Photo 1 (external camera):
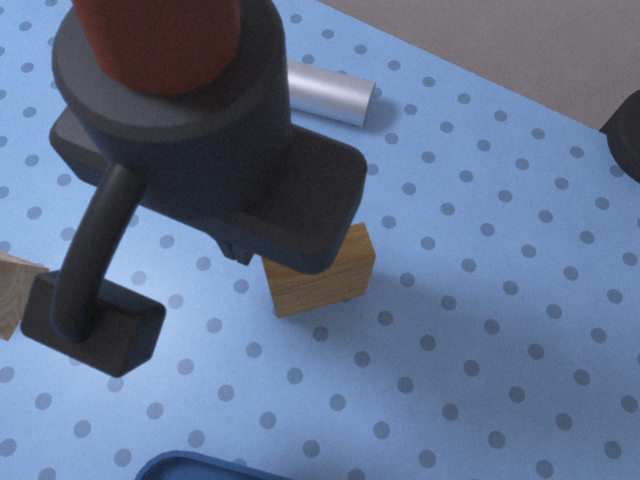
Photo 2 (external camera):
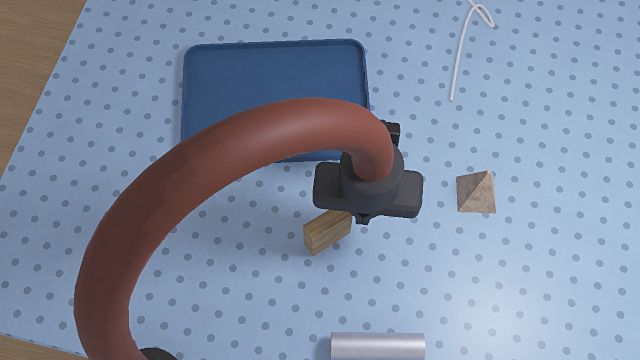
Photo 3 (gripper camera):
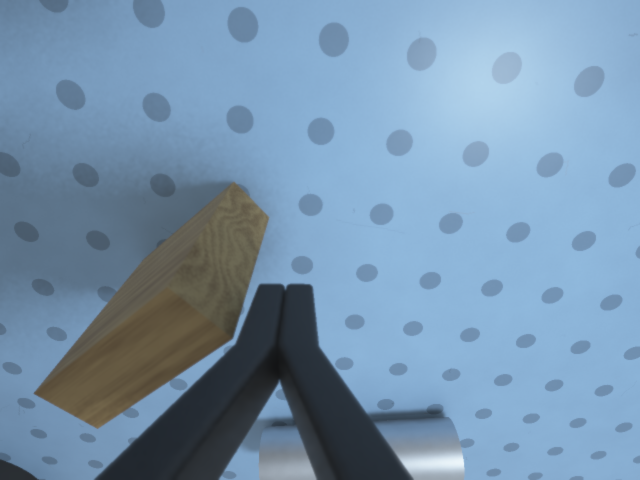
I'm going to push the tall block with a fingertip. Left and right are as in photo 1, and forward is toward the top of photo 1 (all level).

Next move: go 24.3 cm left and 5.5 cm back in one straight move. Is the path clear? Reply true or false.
true
